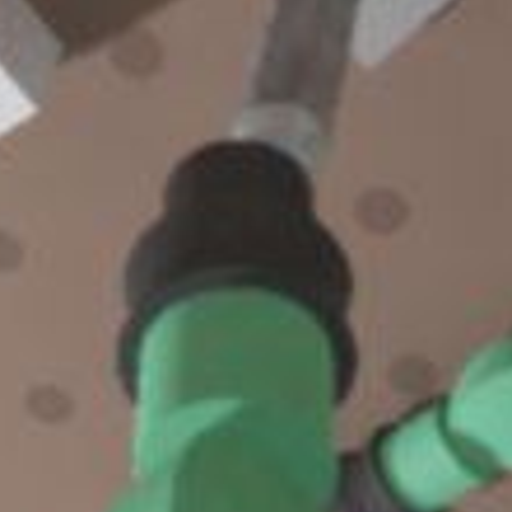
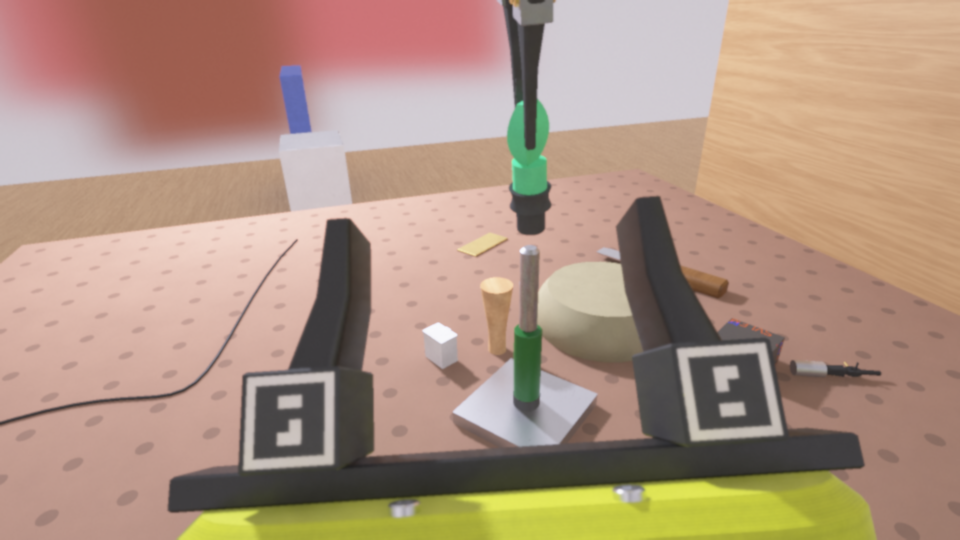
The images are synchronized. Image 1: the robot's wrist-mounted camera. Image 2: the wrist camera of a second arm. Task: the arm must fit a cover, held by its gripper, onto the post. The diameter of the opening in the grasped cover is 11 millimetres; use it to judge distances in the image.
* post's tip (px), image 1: (276, 156)
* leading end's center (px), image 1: (238, 199)
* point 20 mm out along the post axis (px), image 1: (250, 262)
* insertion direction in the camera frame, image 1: [0.15, -0.58, 0.80]
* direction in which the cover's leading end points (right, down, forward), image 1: [0.01, -0.64, 0.77]
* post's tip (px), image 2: (530, 247)
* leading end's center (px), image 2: (531, 228)
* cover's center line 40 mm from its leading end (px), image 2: (529, 158)
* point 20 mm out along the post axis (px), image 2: (531, 212)
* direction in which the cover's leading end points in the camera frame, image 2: [0.08, 0.81, 0.58]
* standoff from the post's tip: 10.1 mm
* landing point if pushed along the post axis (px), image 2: (530, 245)
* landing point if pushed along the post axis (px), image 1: (252, 148)
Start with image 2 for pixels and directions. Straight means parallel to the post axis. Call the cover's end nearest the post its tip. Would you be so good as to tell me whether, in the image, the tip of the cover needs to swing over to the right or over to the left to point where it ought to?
It needs to swing 3° over to the left.
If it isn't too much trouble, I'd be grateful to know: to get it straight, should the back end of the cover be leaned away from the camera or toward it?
Away
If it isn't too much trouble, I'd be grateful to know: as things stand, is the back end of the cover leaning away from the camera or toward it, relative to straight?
Toward
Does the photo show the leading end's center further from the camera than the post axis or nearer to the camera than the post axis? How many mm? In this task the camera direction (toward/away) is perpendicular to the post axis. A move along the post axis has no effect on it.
further, 2.7 mm
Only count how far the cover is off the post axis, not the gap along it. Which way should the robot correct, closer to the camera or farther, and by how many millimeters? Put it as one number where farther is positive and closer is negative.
-2.7 mm
